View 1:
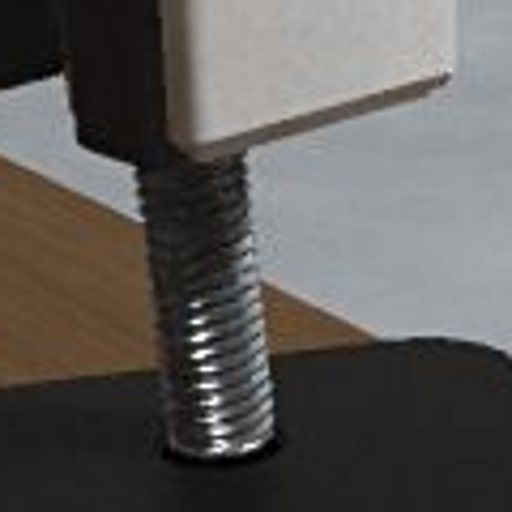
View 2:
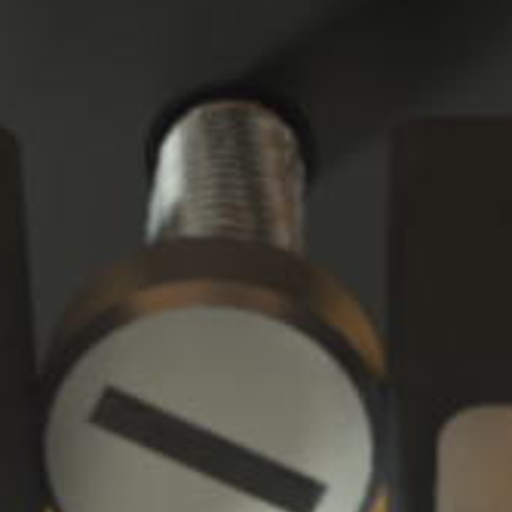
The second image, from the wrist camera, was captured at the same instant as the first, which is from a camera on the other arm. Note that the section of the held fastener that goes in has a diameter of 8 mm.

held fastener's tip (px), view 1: [221, 436]
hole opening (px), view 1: [219, 441]
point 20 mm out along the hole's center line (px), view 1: [205, 178]
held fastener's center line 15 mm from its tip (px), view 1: [199, 245]
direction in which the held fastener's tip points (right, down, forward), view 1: [0.19, 0.86, 0.47]
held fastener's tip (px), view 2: [231, 164]
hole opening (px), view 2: [231, 158]
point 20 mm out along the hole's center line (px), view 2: [221, 344]
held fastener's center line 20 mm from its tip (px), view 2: [218, 326]
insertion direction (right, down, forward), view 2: [0.01, -0.41, 0.91]
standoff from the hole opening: 0 mm
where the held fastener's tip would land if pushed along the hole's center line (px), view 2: [231, 160]
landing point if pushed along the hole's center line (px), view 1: [221, 440]
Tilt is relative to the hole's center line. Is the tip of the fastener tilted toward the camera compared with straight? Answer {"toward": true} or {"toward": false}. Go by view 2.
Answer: {"toward": false}
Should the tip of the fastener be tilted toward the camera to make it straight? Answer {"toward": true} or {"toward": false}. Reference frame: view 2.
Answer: {"toward": true}
